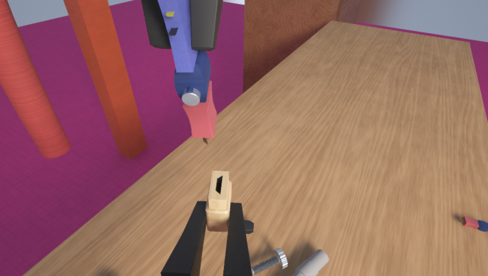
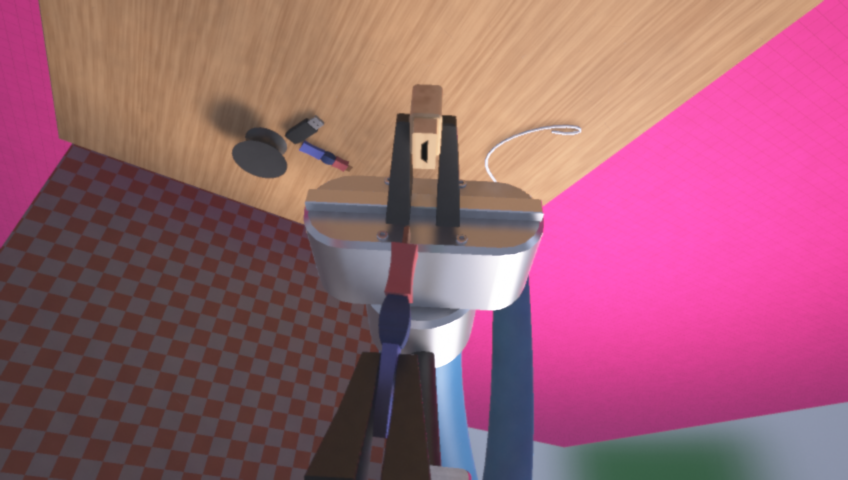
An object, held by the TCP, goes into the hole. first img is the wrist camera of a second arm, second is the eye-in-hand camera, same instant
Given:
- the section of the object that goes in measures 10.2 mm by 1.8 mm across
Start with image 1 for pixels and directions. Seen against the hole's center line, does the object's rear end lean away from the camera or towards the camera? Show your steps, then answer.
If it were straight, the object would be seen about 52° from end-on
It's seen about 39° from end-on
Its rear end leans 52 - 39 = 13° towards the camera, so its leading end points away from the camera
Final answer: towards
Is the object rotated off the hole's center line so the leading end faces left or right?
right
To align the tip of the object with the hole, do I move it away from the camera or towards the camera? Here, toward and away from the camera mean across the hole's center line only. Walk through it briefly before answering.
Image 1: leading end at (207, 134), hole at (218, 184)
Image 2: leading end at (407, 231), hole at (424, 151)
Let g be the gap along the axis, d the offset away from image 1's camera, and s the offset to the right in image 1
s ≈ -4.2 mm
In image 1 it looks 19.2 mm out along the axis: 0.66 g + 0.75 d + 0.02 s = 19.2
In image 2 it looks 25.0 mm out along the axis: 0.72 g - 0.68 d - 0.12 s = 25.0
Solving: g = 31.8 mm, d = -2.3 mm
Final answer: away
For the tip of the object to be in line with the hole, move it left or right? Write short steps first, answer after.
Leading end at (207, 134), hole at (218, 184)
Gap along the axis ≈ 31.8 mm
Pushed straight in, it lands at (210, 188)
Its miss has a component of 9.1 px left
Scale that way ≈ 2.16 px/mm
Offset = 9.1 / 2.16 = 4.2 mm
Final answer: right
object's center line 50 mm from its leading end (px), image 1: (178, 6)
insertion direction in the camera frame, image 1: [-0.04, 0.78, 0.62]
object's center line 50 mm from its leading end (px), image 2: (385, 396)
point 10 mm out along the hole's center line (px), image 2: (423, 173)
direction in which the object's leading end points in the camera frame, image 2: [0.11, -0.94, 0.33]
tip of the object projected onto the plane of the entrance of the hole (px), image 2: (413, 157)
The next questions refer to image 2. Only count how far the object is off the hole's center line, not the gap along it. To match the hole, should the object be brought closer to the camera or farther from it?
Closer
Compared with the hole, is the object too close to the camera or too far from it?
Too far
